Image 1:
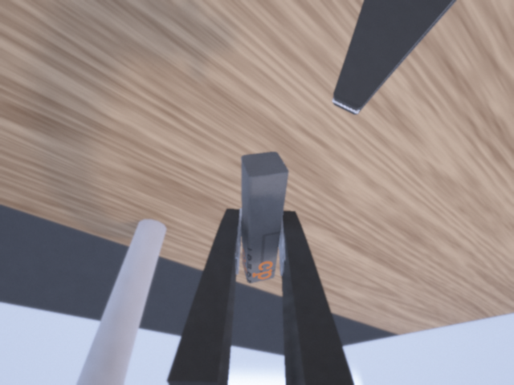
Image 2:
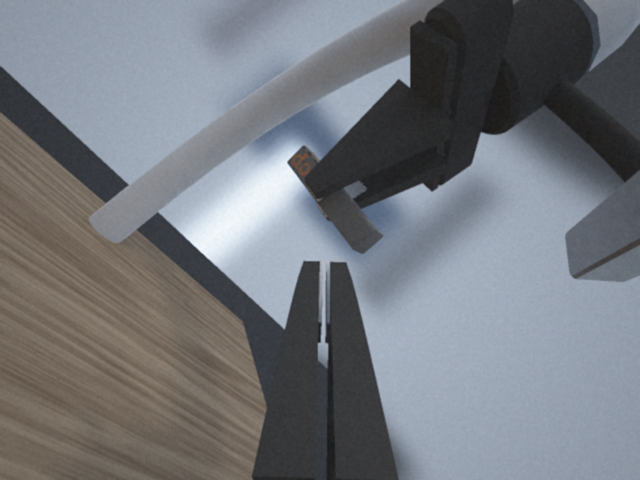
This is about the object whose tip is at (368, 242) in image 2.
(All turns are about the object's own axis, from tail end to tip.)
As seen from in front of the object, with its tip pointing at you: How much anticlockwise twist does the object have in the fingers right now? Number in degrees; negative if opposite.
16

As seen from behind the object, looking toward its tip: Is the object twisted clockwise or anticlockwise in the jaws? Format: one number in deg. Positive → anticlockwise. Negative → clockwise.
-16
